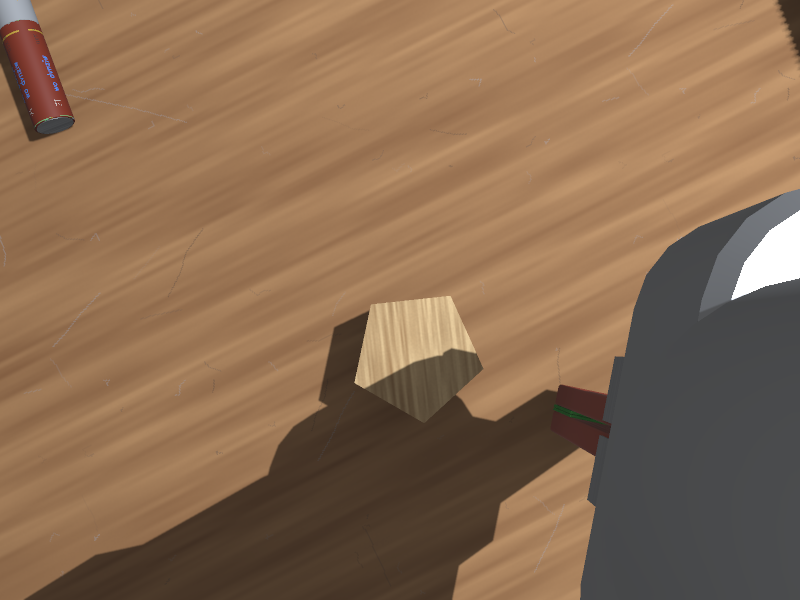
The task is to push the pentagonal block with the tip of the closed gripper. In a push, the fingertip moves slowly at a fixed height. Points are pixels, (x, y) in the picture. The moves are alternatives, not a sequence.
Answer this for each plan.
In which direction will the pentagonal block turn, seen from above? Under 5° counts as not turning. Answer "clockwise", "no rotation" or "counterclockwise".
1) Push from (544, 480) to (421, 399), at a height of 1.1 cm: clockwise
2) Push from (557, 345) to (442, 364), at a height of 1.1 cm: clockwise
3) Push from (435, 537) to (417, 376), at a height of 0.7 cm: no rotation
